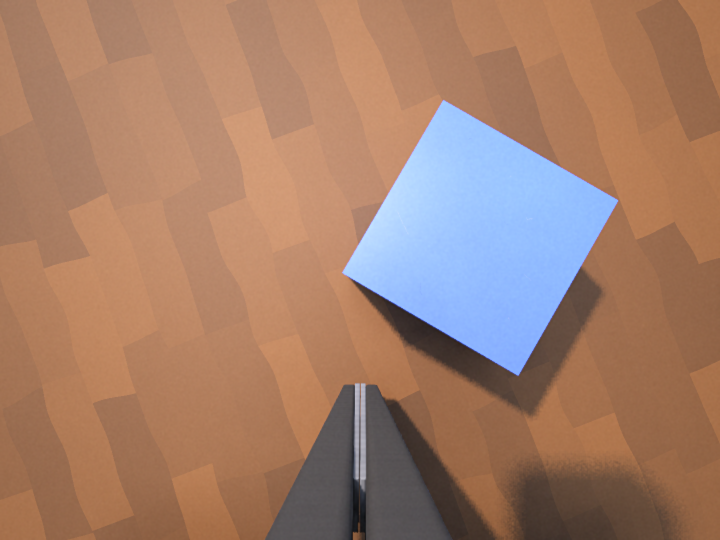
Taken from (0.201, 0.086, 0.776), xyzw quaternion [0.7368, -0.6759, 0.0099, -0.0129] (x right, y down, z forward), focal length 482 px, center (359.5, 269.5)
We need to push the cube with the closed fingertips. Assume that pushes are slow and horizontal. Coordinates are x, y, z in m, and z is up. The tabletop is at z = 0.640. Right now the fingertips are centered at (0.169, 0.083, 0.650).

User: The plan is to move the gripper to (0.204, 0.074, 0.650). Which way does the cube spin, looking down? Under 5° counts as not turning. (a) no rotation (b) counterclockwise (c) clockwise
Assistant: c

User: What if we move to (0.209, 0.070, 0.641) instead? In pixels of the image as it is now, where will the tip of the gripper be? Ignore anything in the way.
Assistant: (418, 262)

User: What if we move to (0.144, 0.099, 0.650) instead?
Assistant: (288, 498)
